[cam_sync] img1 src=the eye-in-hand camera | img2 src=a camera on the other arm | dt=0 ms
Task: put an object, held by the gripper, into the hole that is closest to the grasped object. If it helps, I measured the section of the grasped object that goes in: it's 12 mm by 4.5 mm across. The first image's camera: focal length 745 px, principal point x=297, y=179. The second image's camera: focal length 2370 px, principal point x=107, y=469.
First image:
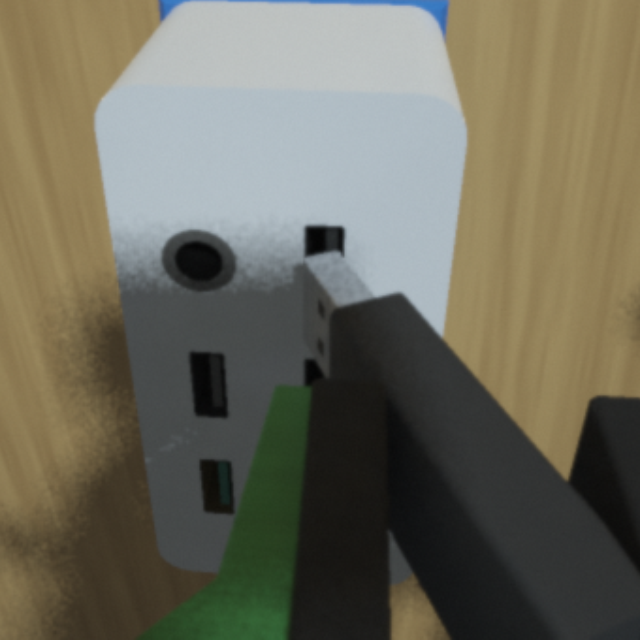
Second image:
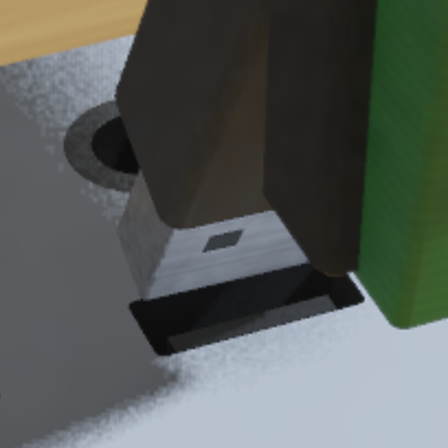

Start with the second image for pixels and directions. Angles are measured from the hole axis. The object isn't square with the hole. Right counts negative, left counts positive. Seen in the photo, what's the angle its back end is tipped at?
-13°
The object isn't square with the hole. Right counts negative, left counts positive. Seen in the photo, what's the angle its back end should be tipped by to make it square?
13°
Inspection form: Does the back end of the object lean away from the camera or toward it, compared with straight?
The back end leans 23° toward the camera.
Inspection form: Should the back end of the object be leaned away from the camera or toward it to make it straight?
The back end should be leaned 23° away from the camera.
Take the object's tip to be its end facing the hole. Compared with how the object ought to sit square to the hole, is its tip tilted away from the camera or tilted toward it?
Away from the camera
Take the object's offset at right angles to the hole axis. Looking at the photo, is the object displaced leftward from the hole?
Yes
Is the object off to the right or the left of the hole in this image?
The left
